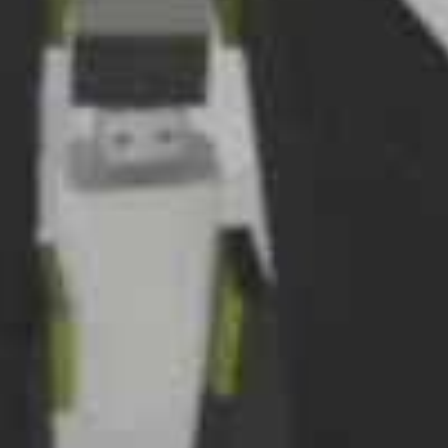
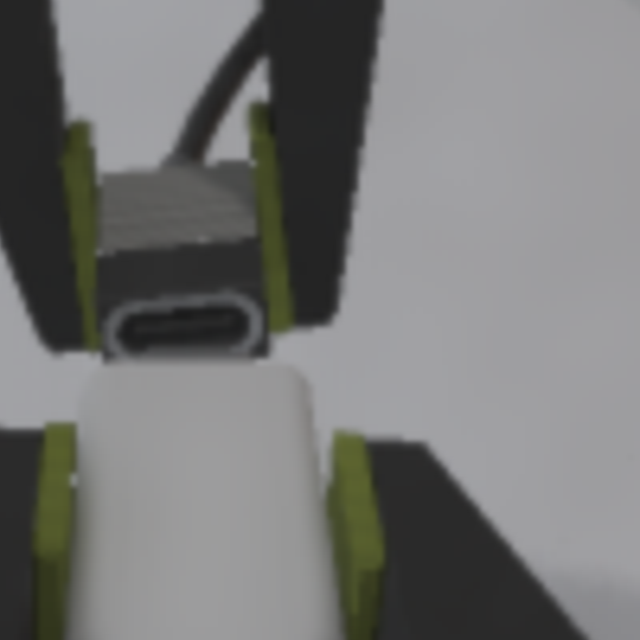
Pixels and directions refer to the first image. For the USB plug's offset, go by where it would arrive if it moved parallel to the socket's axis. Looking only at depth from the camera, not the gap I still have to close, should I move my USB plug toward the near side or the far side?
Toward the near side.
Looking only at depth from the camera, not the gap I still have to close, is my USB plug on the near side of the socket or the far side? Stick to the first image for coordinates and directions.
It's on the far side.
